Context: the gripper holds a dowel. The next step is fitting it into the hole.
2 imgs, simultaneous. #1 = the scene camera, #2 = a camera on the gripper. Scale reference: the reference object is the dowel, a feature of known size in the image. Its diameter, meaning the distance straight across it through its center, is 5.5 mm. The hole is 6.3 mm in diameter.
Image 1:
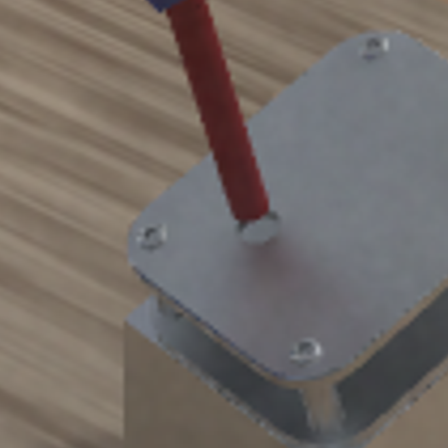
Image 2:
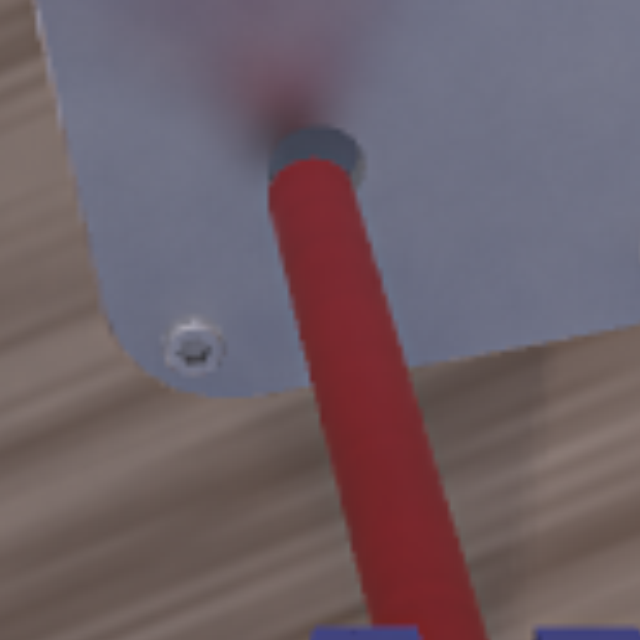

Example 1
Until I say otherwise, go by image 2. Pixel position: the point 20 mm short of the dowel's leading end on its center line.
(356, 366)
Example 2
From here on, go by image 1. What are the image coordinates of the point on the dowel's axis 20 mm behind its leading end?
(222, 119)
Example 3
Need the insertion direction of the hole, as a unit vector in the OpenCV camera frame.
[0.21, 0.65, 0.73]
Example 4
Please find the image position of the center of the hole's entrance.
(258, 225)
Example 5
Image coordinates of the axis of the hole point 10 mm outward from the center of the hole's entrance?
(244, 181)
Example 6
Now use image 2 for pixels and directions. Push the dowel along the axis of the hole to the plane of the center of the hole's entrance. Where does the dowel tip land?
(303, 169)
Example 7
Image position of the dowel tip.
(309, 193)
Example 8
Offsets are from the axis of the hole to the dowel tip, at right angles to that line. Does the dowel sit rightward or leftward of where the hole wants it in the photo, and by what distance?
Leftward, 0.8 mm
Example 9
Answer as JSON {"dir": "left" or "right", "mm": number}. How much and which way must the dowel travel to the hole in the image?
{"dir": "right", "mm": 0.8}
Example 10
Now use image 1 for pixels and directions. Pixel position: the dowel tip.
(250, 209)
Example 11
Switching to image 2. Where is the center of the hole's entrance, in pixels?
(316, 169)
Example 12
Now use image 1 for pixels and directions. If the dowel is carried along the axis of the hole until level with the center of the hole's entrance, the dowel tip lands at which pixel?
(254, 222)
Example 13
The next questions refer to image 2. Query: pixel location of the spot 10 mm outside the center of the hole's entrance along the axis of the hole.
(339, 249)
